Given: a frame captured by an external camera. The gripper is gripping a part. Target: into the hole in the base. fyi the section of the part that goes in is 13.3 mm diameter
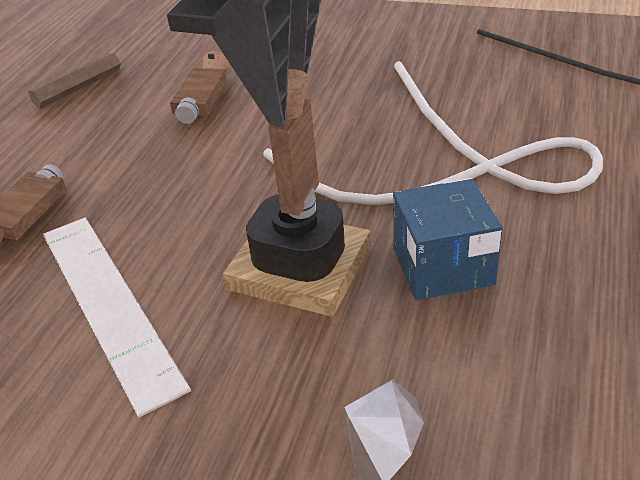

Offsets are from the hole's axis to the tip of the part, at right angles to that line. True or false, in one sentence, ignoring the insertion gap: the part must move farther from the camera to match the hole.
True, it must move farther from the camera.

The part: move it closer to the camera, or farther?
Farther

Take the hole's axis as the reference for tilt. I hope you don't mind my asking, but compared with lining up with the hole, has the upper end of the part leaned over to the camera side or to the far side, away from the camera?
Camera side

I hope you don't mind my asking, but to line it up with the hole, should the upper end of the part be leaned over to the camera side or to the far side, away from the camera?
Far side

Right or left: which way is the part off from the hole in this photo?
It's off to the right.

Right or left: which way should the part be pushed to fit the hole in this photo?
It should be pushed to the left.
